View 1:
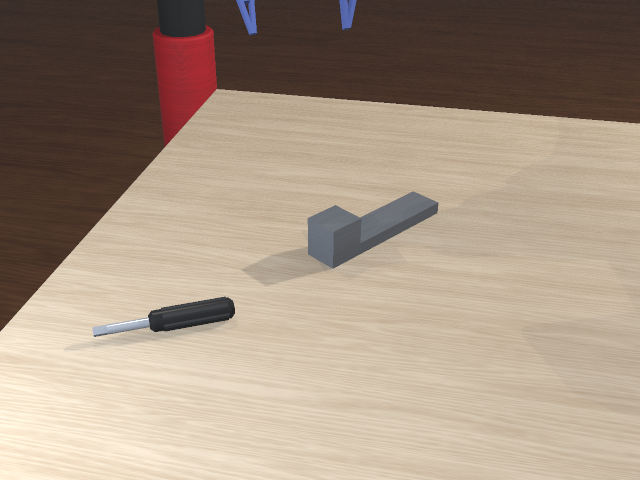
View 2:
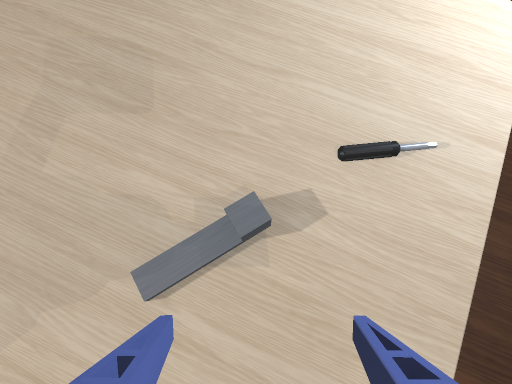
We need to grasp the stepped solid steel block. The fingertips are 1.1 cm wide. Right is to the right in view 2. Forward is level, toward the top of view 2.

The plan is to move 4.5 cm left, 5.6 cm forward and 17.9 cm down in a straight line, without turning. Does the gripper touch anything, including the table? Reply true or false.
true
